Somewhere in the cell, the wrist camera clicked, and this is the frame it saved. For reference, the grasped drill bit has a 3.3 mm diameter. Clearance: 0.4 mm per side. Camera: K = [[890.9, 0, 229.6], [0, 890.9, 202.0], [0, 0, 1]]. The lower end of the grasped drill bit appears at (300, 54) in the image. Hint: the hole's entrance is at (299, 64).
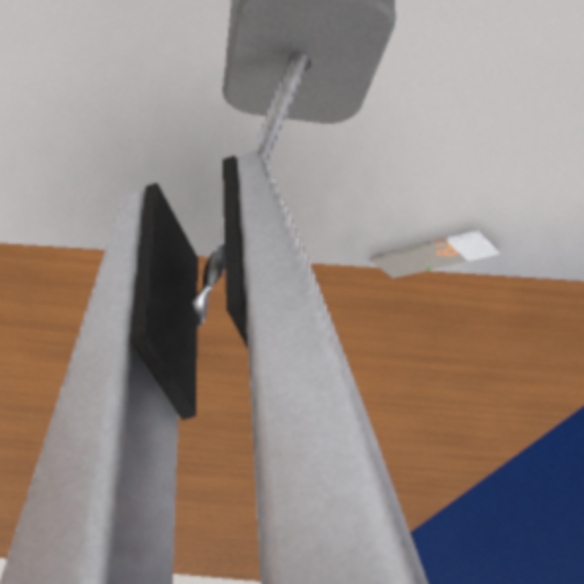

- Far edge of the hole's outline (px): (299, 71)
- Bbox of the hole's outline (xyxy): [288, 57, 310, 71]
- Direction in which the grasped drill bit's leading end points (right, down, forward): [0.36, -0.90, 0.26]

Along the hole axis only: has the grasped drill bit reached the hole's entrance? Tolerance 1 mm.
Yes
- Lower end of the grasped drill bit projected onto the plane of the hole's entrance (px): (300, 51)
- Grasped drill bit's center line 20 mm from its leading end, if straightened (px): (296, 149)
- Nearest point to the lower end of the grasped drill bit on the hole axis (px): (299, 67)

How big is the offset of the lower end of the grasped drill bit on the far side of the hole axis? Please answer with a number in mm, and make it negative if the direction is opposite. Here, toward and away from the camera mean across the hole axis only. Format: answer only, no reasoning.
-3.5

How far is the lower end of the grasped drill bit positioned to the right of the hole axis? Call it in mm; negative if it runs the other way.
0.1

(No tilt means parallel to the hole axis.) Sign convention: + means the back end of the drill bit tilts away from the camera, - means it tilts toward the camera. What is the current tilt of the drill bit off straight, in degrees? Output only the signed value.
+13

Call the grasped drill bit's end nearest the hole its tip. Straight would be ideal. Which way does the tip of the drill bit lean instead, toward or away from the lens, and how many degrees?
Toward the lens, 13°
